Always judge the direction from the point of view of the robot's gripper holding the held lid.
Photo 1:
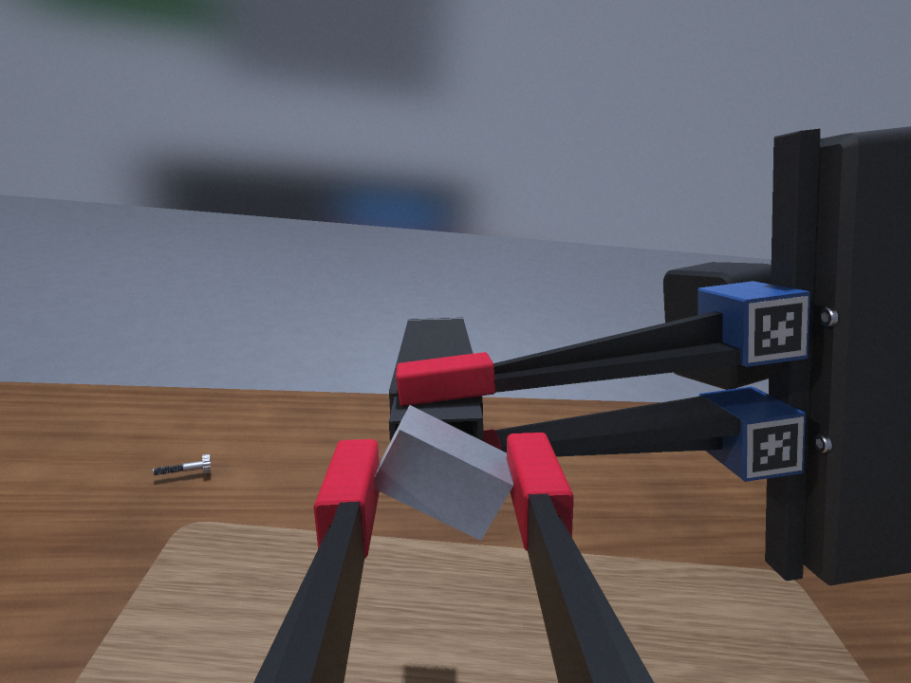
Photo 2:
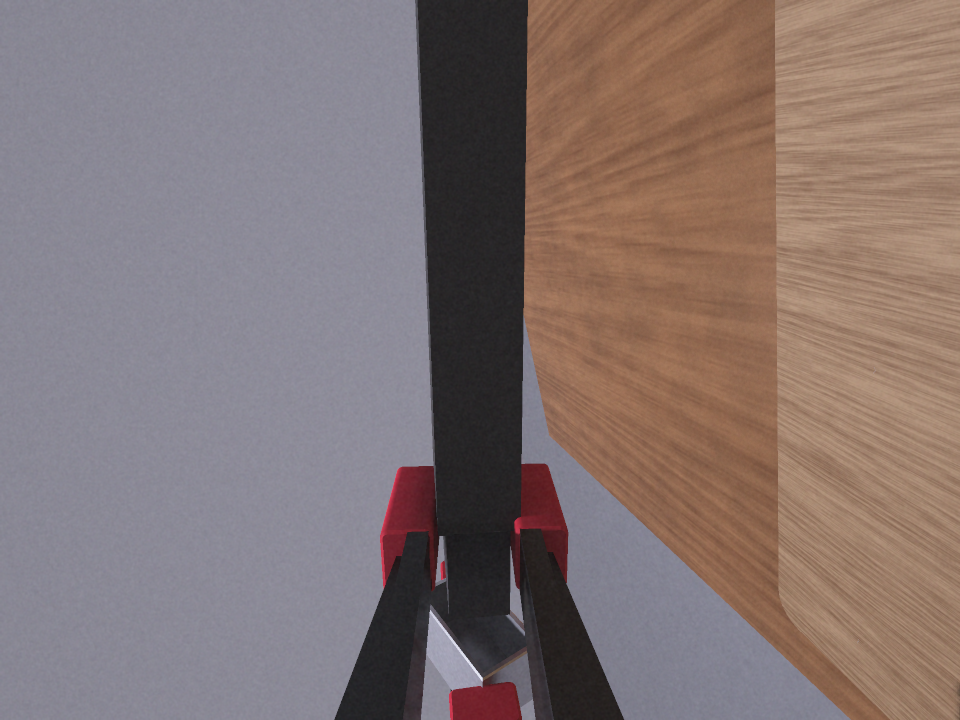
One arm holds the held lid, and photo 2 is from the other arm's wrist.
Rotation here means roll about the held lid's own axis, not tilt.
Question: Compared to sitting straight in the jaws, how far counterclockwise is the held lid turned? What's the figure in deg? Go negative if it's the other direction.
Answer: -28

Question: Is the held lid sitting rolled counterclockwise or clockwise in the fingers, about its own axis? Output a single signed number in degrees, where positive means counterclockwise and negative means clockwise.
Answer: -28
